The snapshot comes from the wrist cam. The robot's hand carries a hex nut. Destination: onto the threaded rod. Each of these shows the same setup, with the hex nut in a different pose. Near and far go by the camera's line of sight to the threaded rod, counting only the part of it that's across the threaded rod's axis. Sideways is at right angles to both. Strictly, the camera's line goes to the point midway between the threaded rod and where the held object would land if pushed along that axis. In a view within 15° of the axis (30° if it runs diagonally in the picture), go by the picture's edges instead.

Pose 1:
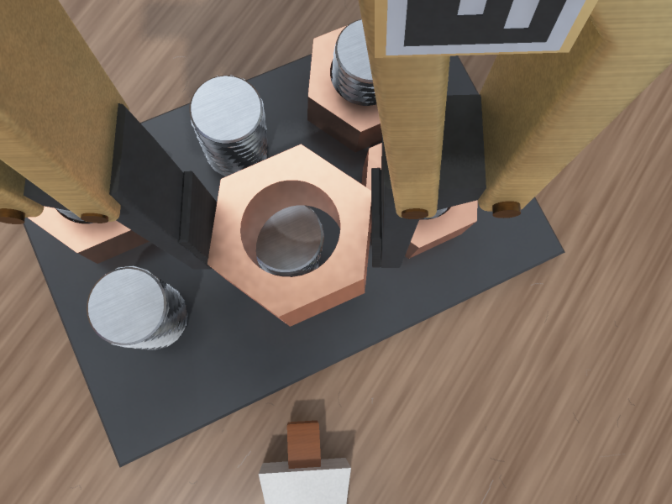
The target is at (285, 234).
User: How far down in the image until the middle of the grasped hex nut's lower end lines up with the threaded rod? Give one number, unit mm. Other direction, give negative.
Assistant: -6.9
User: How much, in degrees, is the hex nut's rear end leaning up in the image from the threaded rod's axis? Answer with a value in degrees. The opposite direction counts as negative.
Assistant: +2
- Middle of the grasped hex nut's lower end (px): (300, 247)
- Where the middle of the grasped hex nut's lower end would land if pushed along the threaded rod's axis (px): (299, 257)
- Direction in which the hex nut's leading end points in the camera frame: [0.06, 0.24, 0.97]

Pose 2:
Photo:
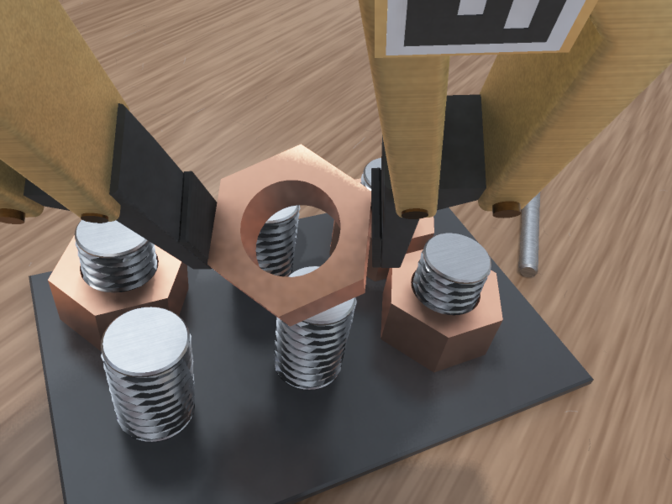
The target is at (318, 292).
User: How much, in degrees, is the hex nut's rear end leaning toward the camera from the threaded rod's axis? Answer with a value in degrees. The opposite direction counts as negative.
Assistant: +33
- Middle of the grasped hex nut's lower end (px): (300, 247)
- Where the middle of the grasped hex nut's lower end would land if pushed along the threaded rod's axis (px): (295, 290)
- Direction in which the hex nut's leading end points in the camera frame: [0.06, 0.24, 0.97]

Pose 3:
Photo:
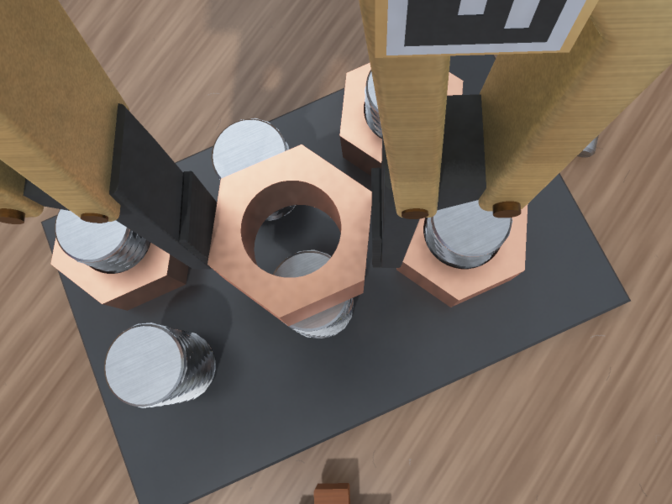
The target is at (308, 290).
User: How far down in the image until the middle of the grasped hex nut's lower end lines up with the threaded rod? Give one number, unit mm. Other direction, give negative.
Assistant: +11.4
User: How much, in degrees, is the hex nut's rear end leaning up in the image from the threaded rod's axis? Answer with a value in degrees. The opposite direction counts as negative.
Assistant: +2
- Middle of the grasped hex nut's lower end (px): (298, 247)
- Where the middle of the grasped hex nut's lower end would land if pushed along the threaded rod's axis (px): (300, 250)
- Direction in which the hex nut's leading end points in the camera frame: [0.03, 0.22, 0.97]

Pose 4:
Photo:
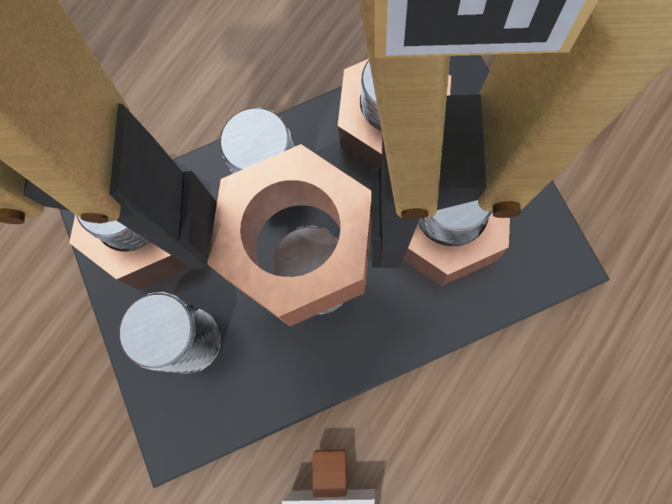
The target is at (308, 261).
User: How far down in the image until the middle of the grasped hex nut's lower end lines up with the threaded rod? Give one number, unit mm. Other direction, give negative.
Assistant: -0.1
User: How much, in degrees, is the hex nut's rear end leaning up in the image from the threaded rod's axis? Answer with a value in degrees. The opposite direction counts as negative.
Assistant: 0
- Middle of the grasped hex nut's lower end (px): (300, 247)
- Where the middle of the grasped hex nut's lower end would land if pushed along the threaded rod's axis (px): (307, 261)
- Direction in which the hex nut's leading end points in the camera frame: [0.06, 0.24, 0.97]

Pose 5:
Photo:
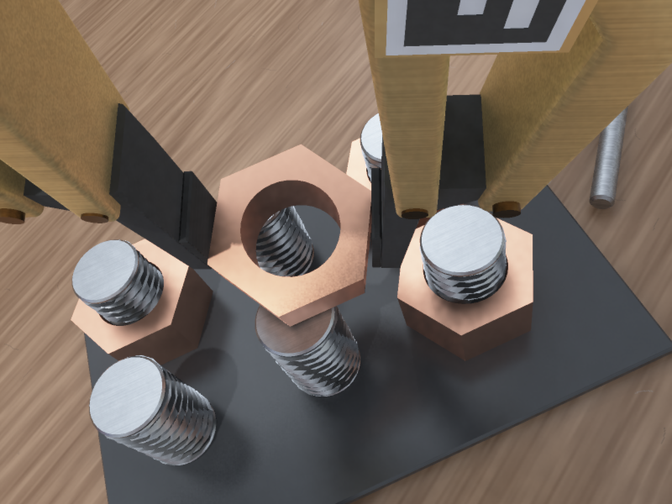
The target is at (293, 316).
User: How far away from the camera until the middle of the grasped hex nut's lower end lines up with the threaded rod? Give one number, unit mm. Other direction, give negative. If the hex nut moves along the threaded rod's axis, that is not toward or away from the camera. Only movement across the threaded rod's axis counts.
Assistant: -13.4
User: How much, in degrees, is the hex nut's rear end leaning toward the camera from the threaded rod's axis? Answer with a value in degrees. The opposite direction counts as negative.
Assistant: +20
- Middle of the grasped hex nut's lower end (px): (300, 247)
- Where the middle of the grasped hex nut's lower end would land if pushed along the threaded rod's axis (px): (307, 260)
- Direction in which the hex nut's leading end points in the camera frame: [0.06, 0.24, 0.97]

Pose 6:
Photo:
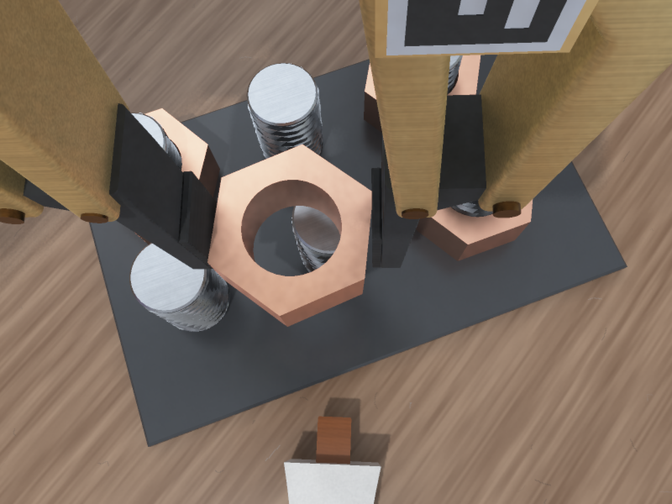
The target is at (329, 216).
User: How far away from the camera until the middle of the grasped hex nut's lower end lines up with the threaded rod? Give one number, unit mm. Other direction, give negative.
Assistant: +11.1
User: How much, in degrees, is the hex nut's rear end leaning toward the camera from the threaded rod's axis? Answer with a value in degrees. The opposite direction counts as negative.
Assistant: +2
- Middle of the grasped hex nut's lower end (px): (297, 248)
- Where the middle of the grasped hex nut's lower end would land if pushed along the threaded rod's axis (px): (300, 257)
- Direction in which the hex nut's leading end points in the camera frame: [0.02, 0.25, 0.97]

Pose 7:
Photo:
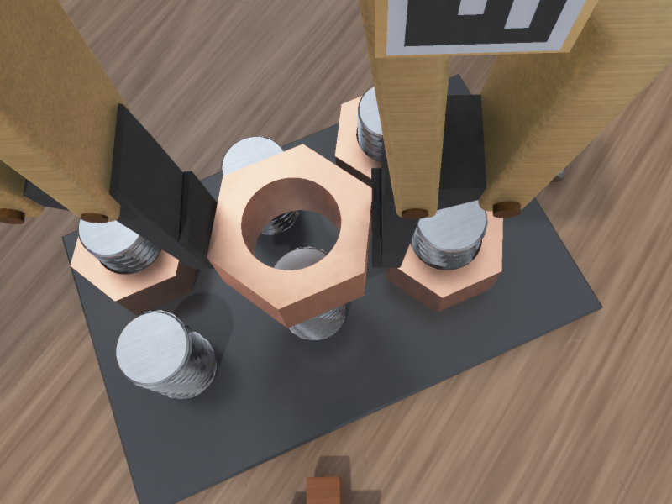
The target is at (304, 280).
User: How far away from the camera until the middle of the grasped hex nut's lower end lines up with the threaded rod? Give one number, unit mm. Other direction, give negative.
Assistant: -1.3
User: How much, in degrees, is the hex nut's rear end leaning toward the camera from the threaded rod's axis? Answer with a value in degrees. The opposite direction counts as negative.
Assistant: 0
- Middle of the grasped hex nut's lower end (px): (299, 250)
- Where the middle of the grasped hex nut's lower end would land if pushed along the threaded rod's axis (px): (307, 275)
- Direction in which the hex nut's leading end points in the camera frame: [0.04, 0.34, 0.94]

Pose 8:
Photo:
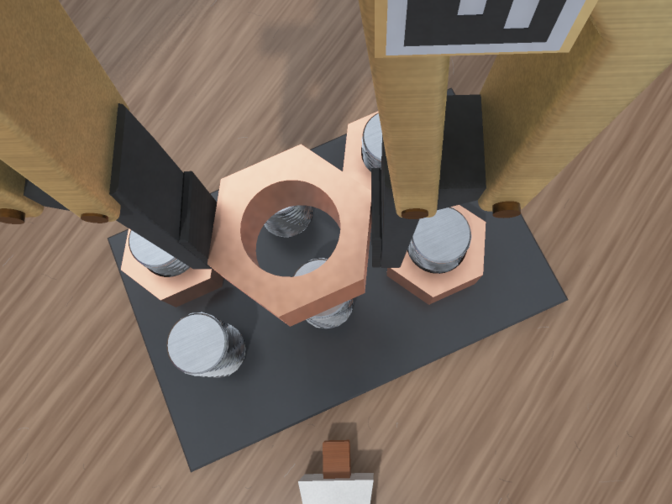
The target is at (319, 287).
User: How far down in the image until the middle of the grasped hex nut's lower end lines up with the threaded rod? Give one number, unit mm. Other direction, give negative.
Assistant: 0.0
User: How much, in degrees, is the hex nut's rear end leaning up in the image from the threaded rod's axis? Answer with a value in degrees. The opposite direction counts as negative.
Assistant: 0
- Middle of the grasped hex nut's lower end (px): (300, 247)
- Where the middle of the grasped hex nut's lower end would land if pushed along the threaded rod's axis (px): (319, 287)
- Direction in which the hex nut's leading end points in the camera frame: [0.06, 0.24, 0.97]
